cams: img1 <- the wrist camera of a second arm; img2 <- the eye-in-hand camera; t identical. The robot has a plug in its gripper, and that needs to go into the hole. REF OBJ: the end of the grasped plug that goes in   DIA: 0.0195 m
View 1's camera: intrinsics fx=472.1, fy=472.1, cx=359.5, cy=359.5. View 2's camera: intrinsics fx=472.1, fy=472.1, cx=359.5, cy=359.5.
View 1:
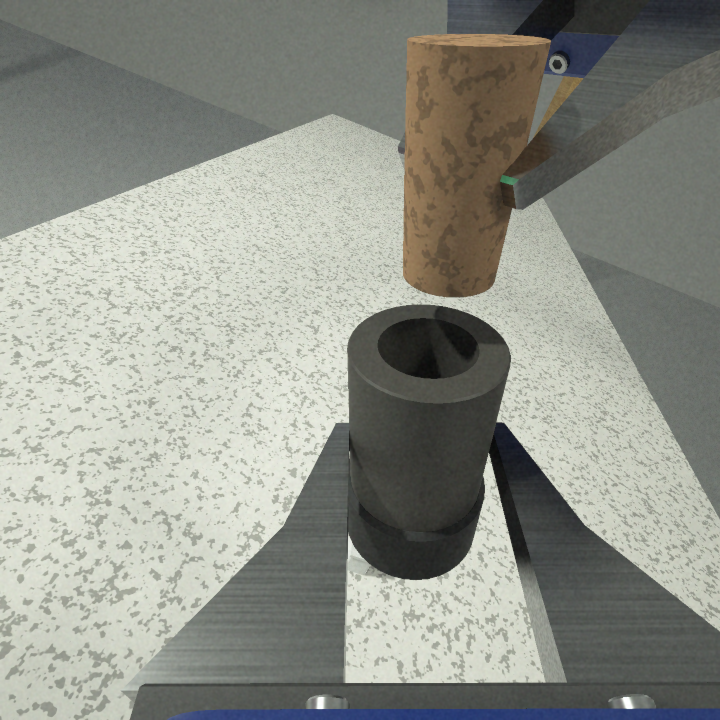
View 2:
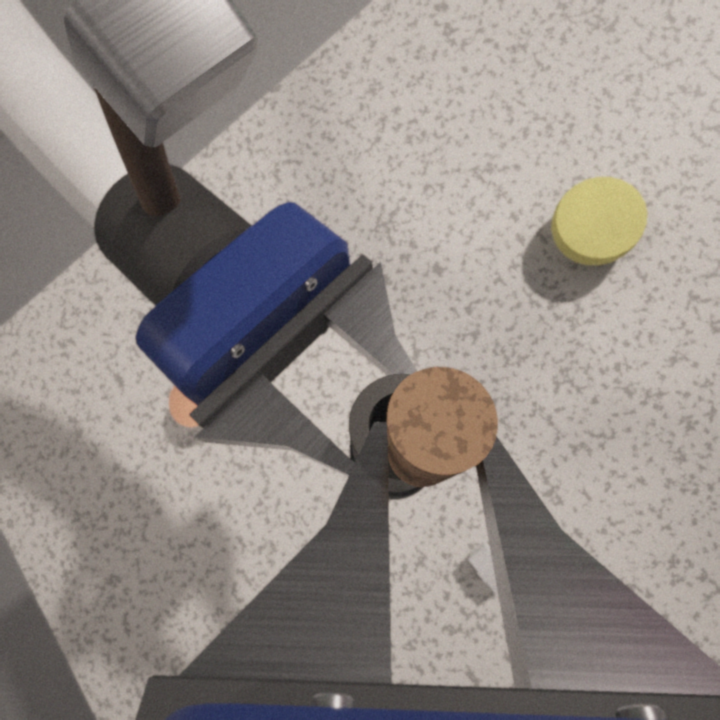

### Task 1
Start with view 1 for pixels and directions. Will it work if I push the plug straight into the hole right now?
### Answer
No. Shift the plug 2 mm left and 10 mm closer to the camera. Then slide it straight in.
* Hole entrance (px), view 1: (428, 345)
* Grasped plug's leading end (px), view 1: (448, 274)
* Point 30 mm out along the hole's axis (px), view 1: (444, 191)
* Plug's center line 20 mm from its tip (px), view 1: (461, 169)
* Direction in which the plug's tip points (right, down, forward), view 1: [0.00, 0.78, 0.62]
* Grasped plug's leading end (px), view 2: (421, 452)
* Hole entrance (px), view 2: (402, 424)
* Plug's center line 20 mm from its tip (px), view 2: (430, 437)
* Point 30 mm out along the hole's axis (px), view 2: (410, 396)
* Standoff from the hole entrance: 10 mm
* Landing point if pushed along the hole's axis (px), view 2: (418, 458)
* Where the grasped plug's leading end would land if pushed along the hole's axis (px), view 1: (442, 318)
